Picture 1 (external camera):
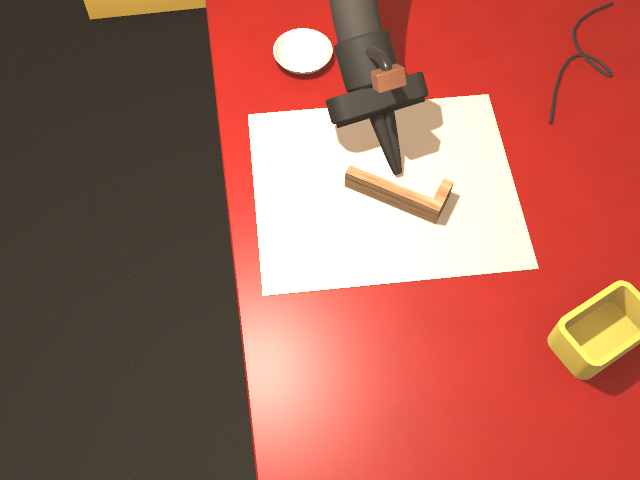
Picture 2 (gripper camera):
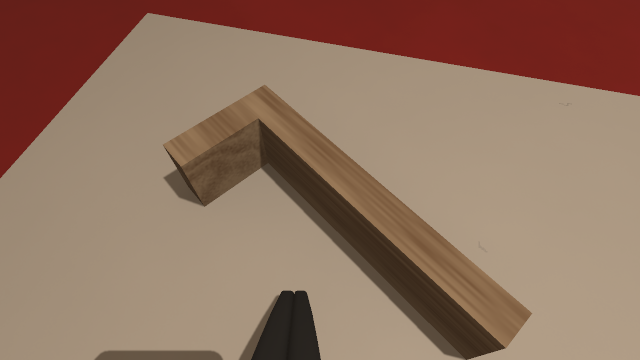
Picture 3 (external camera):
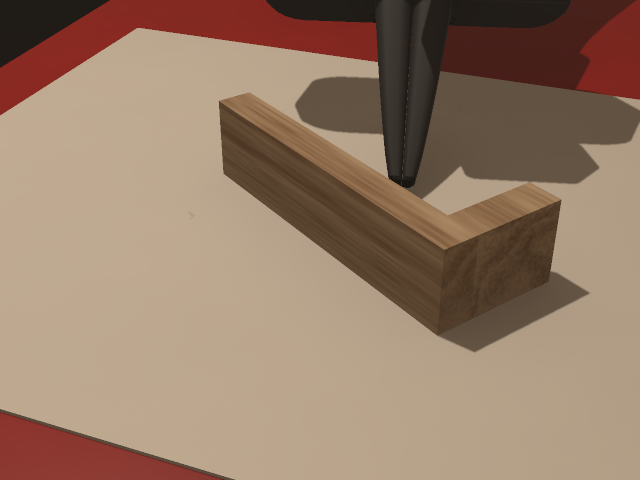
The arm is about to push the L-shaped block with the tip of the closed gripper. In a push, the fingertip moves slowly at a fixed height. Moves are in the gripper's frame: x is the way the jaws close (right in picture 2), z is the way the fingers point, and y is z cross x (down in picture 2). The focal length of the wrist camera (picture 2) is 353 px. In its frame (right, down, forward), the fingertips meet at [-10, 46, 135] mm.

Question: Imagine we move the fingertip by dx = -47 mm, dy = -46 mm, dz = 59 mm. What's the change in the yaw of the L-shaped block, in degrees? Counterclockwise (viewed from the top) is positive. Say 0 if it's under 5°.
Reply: -14

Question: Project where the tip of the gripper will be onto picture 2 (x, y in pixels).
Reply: [205, 143]

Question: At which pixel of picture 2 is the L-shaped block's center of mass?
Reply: [323, 195]

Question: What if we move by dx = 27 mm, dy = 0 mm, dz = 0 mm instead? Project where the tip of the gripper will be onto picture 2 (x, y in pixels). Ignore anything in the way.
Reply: [365, 299]
